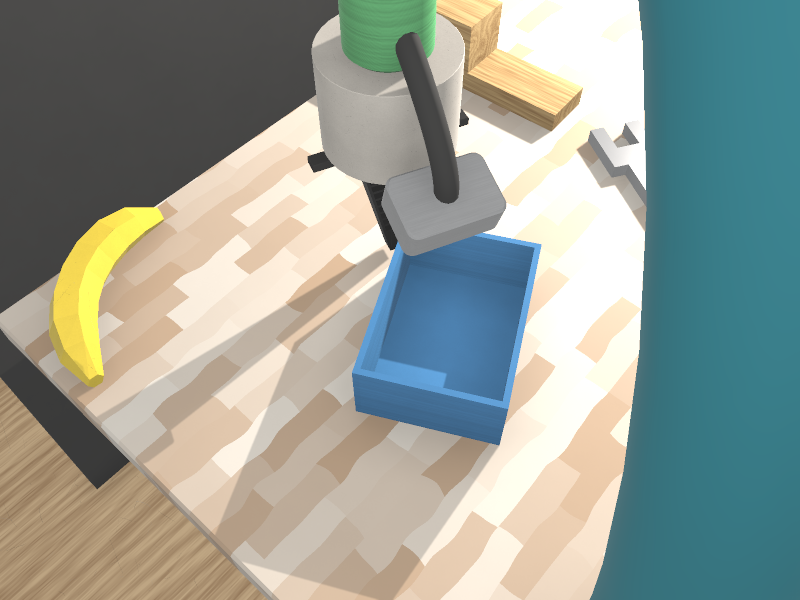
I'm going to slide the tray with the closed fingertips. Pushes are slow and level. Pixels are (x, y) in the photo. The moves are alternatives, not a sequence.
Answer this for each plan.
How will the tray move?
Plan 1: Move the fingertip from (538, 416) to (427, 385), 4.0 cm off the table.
It slides, and turns clockwise by about 30° (seen from above).
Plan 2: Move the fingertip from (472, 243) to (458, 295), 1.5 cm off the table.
It slides along with almost no turn.
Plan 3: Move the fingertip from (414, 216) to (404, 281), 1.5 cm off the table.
It slides, and turns counterclockwise by about 15° (seen from above).
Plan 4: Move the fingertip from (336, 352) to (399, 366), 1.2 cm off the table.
It slides, and turns counterclockwise by about 15° (seen from above).
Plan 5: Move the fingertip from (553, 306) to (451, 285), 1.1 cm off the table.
It slides, and turns counterclockwise by about 40° (seen from above).
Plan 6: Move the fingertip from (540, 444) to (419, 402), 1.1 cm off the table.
It slides, and turns clockwise by about 35° (seen from above).
